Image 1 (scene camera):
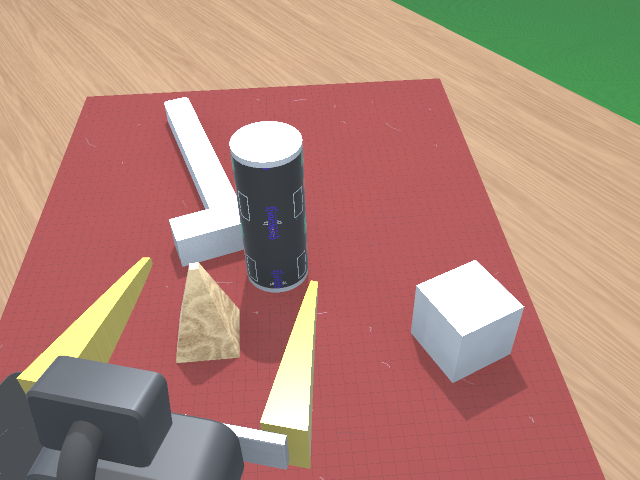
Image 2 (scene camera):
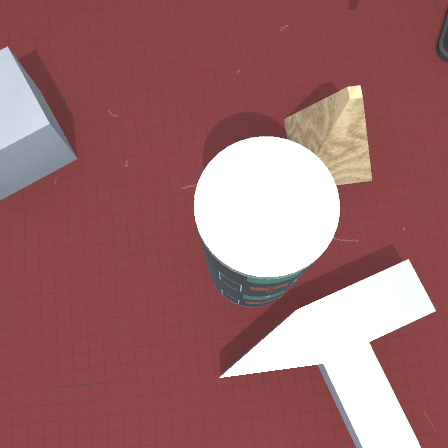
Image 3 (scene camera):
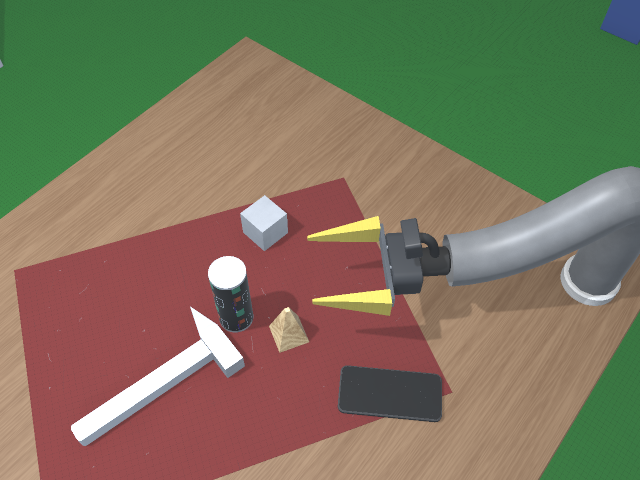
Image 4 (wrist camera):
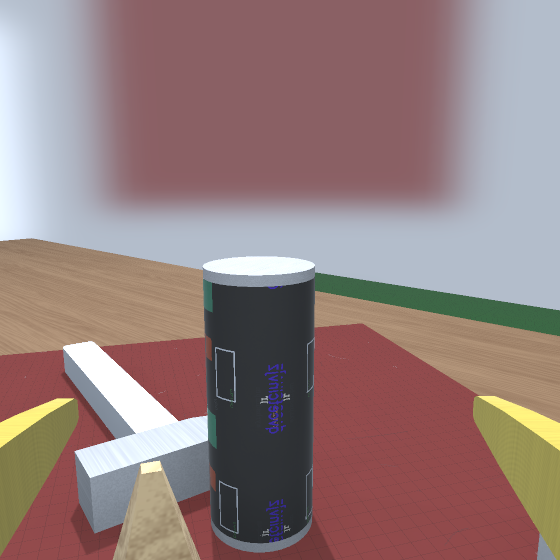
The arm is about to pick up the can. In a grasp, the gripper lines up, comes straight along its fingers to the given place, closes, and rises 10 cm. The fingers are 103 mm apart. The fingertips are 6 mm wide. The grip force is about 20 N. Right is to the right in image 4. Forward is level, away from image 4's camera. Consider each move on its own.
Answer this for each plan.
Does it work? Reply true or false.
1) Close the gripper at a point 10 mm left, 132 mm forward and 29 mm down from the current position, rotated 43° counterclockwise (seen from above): true
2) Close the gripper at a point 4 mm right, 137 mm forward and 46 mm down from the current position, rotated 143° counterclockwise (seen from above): false
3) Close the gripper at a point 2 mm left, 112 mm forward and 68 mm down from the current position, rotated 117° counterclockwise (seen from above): true
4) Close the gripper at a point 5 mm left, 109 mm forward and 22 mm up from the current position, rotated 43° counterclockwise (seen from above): false
